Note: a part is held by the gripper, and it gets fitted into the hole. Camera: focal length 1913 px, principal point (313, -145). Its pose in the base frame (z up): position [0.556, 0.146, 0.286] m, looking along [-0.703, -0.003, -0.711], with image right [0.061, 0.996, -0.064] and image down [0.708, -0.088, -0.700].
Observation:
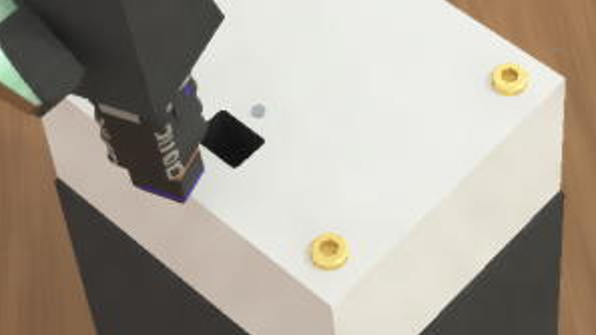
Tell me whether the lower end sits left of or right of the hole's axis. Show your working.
Lower end at (170, 181), hole at (228, 138)
Gap along the axis ≈ 3.4 mm
Pushed straight in, it lands at (173, 196)
Its miss has a component of 64.9 px left
Scale that way ≈ 7.4 px/mm
Offset = 64.9 / 7.4 = 8.8 mm
Answer: left
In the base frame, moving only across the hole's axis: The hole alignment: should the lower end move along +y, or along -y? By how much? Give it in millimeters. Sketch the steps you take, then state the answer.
Move right ≈ 8.8 mm, along [-0.13, 0.99, 0.00]
Move farther from the camera ≈ 7.7 mm, along [-0.99, -0.13, 0.00]
y: 8.8 × 0.99 + 7.7 × -0.13 = 7.7 mm
Answer: 7.7 mm +y
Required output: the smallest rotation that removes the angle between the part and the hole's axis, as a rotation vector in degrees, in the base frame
[-3, 1, 0]
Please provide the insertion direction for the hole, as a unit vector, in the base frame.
[0.00, 0.00, -1.00]
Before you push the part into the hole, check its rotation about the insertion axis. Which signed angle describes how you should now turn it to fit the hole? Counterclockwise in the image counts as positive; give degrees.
-17°
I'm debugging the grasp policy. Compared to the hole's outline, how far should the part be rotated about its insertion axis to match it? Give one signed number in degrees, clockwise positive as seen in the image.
17°
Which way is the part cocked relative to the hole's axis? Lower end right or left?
right
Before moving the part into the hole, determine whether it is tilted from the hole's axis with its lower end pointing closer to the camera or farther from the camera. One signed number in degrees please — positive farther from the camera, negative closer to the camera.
-1
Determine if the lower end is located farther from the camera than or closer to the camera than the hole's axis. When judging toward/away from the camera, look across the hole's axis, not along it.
closer
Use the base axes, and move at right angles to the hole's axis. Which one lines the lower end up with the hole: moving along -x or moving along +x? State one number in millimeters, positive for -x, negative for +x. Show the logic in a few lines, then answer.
Move right ≈ 8.8 mm, along [-0.13, 0.99, 0.00]
Move farther from the camera ≈ 7.7 mm, along [-0.99, -0.13, 0.00]
x: 8.8 × -0.13 + 7.7 × -0.99 = -8.8 mm
Answer: +8.8
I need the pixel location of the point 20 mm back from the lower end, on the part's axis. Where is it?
(141, 88)
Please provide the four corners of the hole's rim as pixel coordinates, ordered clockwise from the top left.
(190, 136), (222, 108), (267, 141), (234, 170)
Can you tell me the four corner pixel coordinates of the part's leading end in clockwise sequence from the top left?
(156, 159), (202, 174), (184, 204), (138, 188)
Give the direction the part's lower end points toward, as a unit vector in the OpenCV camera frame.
[0.13, 0.71, 0.70]
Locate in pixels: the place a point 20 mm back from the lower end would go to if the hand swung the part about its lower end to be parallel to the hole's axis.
(151, 89)
